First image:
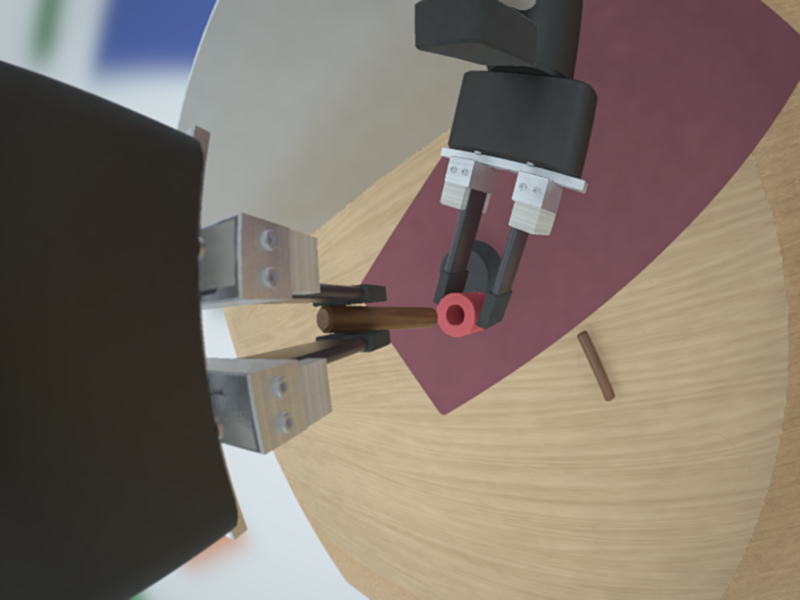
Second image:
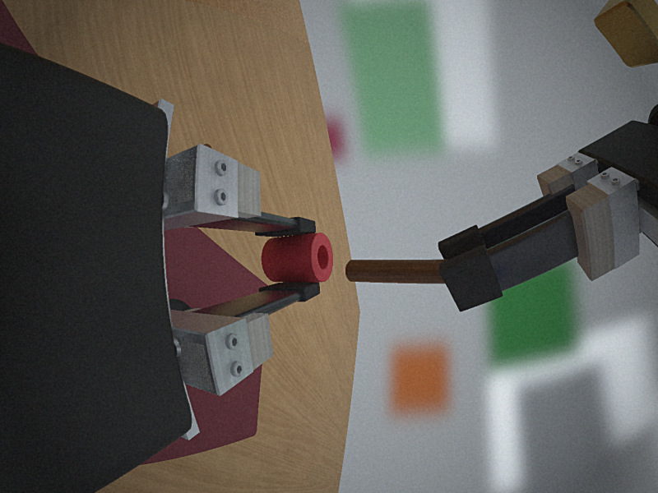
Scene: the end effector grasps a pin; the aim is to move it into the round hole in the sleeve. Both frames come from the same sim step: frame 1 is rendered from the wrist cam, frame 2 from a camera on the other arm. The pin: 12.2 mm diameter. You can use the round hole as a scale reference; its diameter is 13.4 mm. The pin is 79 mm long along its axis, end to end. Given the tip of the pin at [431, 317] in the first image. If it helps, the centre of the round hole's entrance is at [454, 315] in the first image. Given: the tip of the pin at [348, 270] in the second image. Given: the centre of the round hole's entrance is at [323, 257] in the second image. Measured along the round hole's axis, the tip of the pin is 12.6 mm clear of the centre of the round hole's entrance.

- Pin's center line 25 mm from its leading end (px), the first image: [404, 317]
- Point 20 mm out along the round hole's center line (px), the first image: [437, 317]
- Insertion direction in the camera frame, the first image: [0.63, -0.03, 0.78]
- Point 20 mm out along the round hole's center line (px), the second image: [357, 255]
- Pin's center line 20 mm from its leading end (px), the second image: [383, 271]
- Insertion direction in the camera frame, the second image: [-0.91, 0.07, 0.42]
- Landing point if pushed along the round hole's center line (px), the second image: [327, 271]
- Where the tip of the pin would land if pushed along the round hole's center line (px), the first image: [442, 315]
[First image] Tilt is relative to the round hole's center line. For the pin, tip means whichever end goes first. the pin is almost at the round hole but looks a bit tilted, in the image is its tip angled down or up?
its tip is angled down.
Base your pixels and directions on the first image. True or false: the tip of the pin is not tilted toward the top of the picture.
True
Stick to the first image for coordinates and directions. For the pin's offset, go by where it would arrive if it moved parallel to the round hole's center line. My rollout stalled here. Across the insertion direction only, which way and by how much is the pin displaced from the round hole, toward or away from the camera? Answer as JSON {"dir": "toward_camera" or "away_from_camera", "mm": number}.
{"dir": "away_from_camera", "mm": 9.5}
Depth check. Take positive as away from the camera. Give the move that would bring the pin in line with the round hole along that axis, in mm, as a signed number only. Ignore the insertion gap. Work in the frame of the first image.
-9.5
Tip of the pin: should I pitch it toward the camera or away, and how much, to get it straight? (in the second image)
Toward, 2.7°
